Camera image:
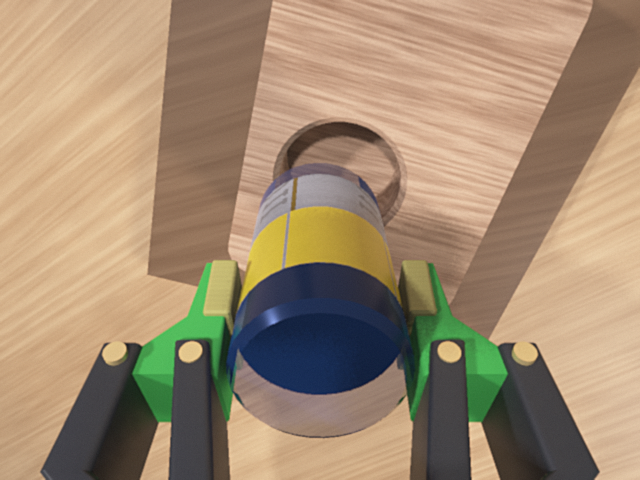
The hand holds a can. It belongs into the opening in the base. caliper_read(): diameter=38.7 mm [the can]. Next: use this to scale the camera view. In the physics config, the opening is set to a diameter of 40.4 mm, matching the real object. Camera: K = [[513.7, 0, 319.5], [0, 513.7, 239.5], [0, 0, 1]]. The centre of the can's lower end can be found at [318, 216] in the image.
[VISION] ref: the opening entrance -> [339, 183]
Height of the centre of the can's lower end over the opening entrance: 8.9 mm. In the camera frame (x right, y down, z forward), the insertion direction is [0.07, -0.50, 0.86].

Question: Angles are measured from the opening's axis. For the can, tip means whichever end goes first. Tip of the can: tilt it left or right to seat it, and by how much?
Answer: Right by 4°
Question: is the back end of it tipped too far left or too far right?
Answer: right
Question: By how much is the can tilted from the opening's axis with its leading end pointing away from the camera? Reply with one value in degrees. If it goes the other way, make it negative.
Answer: 1
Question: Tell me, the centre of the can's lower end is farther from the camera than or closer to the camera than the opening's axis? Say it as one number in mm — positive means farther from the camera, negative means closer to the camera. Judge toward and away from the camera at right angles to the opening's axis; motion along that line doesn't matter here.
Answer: 8.5
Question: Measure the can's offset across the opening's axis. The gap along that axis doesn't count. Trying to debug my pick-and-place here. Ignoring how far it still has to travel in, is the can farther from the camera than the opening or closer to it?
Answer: Farther
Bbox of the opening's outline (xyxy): [278, 124, 401, 236]
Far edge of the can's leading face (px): [314, 261]
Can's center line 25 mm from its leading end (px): [319, 258]
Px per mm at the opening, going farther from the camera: 2.8
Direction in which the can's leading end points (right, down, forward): [-0.01, -0.50, 0.86]
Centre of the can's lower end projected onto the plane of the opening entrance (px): [320, 204]
